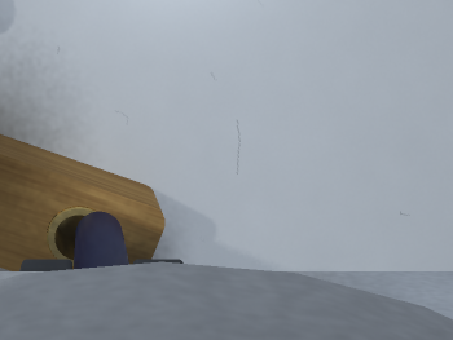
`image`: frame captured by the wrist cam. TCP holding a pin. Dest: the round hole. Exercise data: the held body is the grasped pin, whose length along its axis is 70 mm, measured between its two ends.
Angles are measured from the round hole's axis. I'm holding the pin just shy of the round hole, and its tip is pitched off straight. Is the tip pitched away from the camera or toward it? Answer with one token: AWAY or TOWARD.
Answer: AWAY
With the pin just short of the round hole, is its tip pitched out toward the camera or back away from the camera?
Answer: Back away from the camera
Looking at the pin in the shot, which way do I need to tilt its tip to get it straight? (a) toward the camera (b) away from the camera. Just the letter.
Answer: a
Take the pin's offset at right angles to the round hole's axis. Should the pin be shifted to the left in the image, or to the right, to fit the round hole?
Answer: It should be shifted to the left.
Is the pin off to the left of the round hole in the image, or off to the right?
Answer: It's off to the right.
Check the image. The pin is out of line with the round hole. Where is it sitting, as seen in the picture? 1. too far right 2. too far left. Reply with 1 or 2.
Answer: 1
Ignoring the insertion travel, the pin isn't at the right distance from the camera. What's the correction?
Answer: Move it farther from the camera.
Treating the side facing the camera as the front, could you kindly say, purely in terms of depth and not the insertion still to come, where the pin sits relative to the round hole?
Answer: In front of it
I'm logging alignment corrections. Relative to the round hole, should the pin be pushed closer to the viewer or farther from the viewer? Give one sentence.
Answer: It should be pushed farther from the viewer.
